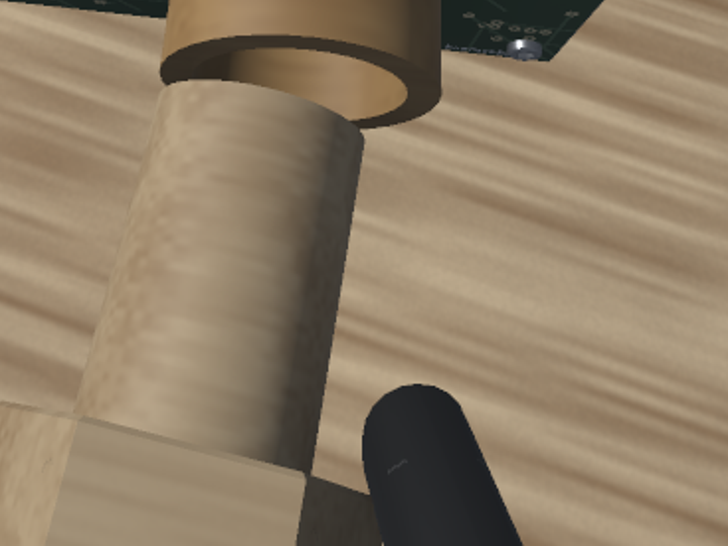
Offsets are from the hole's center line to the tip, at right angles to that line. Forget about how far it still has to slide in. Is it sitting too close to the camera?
No

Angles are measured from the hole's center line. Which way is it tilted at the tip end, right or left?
right

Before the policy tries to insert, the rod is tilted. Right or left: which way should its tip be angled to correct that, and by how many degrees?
Left, 7 degrees

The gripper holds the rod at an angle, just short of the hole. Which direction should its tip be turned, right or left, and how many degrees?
Left, 7 degrees

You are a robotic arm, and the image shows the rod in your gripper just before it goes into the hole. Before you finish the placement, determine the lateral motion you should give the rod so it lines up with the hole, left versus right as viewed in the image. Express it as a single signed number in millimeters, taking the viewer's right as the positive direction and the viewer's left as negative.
+4 mm

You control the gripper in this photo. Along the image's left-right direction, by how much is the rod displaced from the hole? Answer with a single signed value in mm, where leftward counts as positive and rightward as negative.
+4 mm
